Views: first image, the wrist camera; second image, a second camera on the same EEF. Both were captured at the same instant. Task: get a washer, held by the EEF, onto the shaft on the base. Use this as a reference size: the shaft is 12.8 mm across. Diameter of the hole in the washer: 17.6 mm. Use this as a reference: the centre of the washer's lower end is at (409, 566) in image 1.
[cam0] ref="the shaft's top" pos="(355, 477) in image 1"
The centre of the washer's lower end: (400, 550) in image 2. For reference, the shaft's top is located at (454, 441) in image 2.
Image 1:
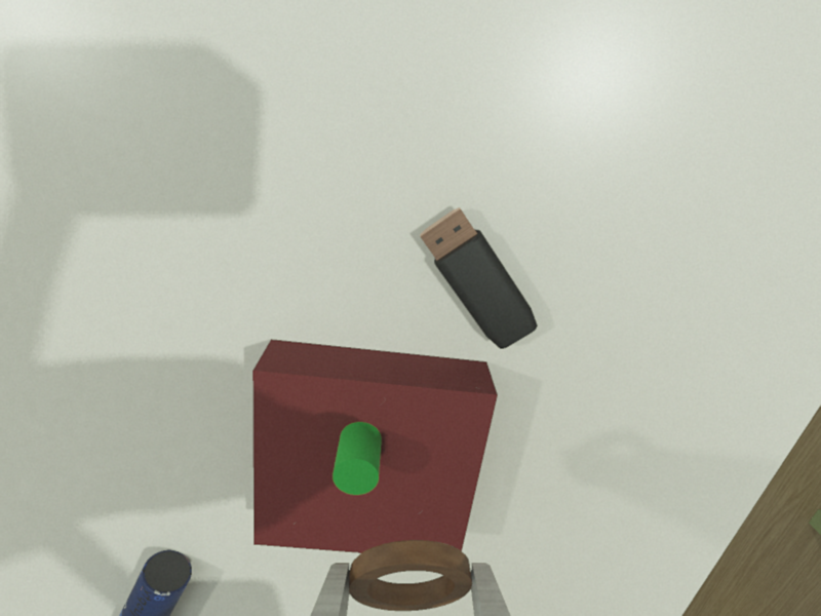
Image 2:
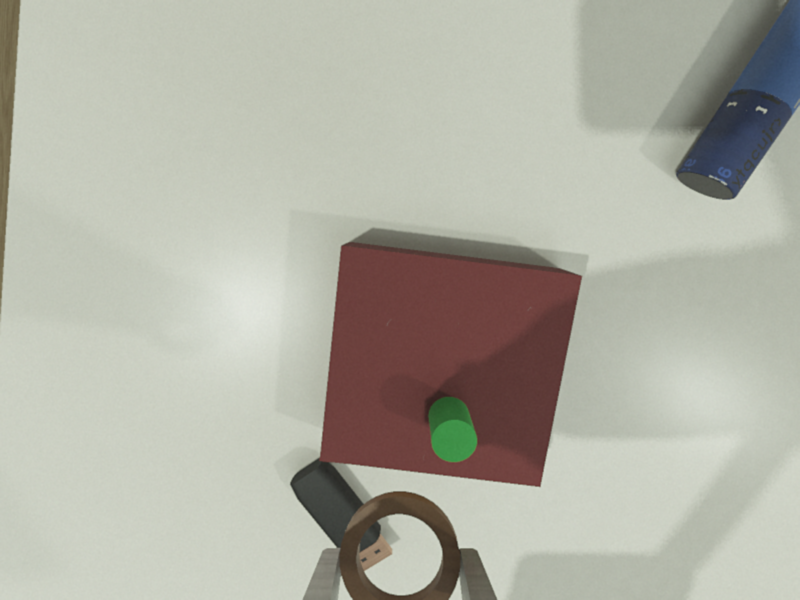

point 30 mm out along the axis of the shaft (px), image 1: (342, 574)
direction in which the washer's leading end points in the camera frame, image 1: [-0.04, -0.64, 0.77]
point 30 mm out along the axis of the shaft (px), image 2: (468, 507)
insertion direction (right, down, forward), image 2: [0.01, -0.18, 0.98]
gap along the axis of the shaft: 34.0 mm
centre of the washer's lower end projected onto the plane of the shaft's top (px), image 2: (401, 465)
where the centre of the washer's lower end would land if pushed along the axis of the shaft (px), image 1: (408, 455)

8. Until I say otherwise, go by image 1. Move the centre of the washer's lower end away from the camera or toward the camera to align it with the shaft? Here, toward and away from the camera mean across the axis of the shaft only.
away

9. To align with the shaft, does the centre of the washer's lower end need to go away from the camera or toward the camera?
away

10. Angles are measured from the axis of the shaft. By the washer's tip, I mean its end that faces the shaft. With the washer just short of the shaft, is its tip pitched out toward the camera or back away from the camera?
Out toward the camera

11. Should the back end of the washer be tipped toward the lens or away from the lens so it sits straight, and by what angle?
Toward the lens, 17°

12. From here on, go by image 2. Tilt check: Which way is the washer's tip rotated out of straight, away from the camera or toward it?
The tip is rotated 17° away from the camera.

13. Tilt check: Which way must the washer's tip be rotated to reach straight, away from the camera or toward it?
The tip must be rotated 17° toward the camera.
